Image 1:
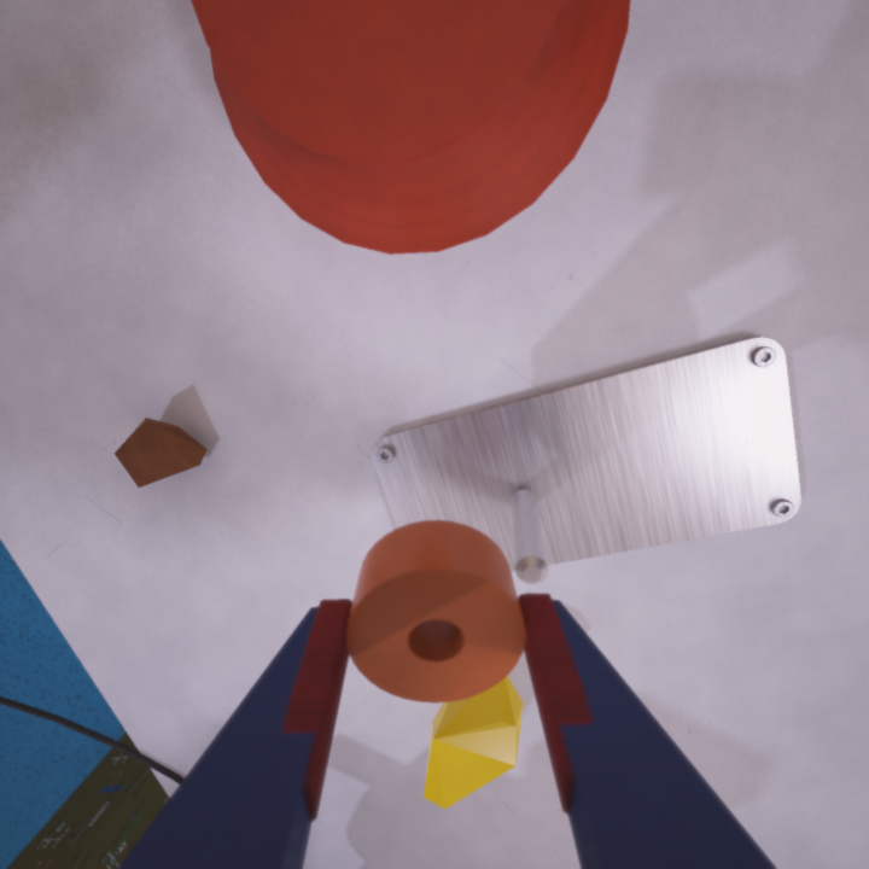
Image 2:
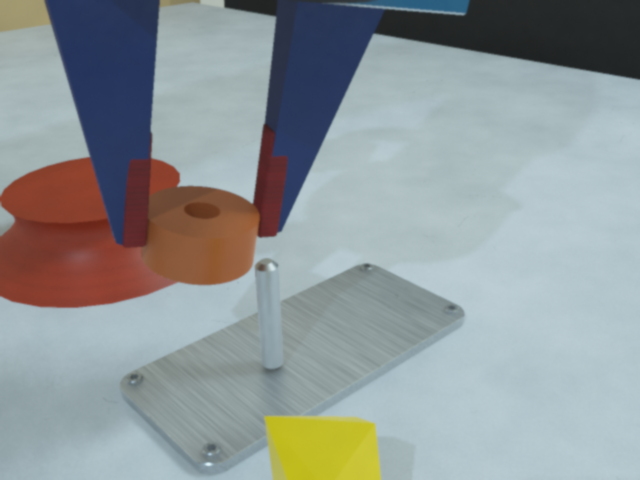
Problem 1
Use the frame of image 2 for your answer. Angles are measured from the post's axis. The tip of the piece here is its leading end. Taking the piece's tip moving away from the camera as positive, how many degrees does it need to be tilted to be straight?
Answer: -3°
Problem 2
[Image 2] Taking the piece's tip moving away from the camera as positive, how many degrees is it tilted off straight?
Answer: 3°
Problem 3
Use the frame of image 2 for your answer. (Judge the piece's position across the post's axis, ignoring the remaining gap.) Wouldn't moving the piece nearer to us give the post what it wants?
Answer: No
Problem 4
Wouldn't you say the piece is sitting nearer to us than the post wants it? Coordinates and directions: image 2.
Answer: Yes
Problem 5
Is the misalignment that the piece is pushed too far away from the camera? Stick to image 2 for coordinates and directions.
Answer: No
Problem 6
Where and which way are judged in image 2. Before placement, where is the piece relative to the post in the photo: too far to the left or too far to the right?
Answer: It's too far to the left.
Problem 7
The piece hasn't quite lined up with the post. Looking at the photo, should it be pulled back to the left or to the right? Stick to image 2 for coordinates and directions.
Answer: It should be pulled back to the right.
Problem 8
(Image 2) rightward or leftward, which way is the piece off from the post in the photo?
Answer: leftward
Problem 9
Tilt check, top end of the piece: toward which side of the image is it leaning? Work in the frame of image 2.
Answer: Right
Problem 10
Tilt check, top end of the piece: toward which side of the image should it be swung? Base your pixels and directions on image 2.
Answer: Left
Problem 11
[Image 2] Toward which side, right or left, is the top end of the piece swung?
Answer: right
